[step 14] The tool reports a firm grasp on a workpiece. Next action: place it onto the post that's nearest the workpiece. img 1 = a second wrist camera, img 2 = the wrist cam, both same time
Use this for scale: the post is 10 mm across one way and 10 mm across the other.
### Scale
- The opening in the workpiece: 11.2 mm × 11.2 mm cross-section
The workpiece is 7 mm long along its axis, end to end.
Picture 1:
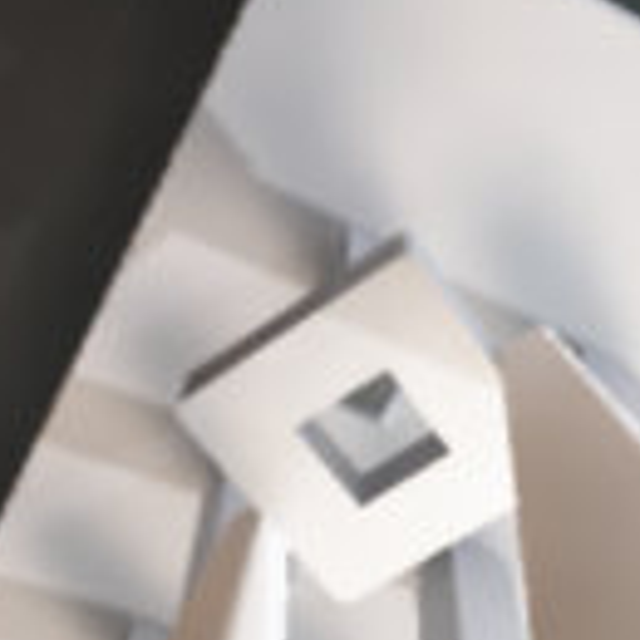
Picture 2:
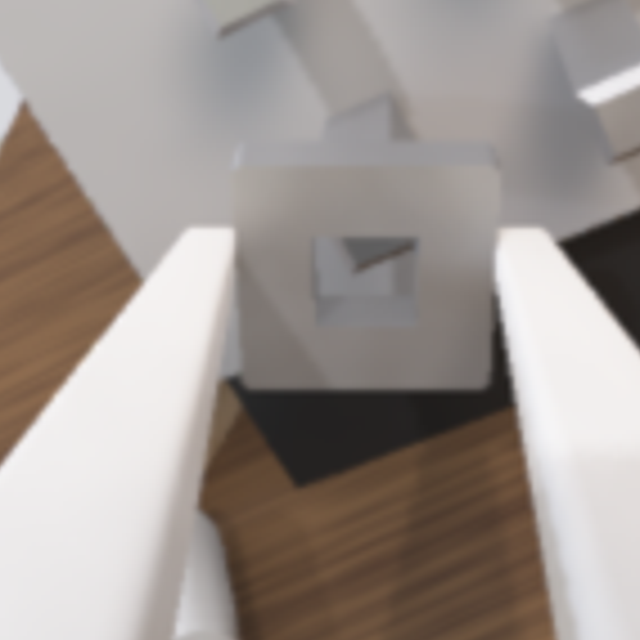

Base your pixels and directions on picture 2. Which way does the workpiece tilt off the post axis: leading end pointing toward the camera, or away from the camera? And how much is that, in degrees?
0 degrees
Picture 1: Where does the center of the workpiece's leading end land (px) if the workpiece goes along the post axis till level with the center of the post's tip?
(374, 381)
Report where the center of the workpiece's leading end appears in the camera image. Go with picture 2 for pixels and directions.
(365, 252)
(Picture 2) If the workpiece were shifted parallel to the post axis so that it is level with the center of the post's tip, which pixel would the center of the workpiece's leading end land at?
(366, 227)
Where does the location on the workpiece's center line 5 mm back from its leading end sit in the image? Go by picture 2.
(365, 274)
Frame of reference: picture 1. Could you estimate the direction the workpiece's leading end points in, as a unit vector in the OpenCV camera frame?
[0.00, -0.47, 0.88]
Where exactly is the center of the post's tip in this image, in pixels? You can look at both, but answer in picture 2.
(369, 231)
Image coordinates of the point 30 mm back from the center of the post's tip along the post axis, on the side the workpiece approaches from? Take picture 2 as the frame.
(365, 371)
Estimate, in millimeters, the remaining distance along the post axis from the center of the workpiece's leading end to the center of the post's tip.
6.4 mm
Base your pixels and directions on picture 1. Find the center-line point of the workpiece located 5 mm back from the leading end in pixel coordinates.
(373, 430)
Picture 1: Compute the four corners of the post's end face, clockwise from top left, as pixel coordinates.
(353, 337), (412, 366), (381, 419), (322, 391)
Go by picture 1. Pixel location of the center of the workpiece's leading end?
(374, 408)
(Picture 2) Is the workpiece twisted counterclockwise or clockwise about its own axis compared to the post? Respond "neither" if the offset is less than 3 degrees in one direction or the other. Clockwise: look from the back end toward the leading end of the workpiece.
clockwise
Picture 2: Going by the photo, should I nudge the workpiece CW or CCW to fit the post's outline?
Nudge it 26° CCW.
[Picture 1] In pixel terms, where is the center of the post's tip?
(367, 379)
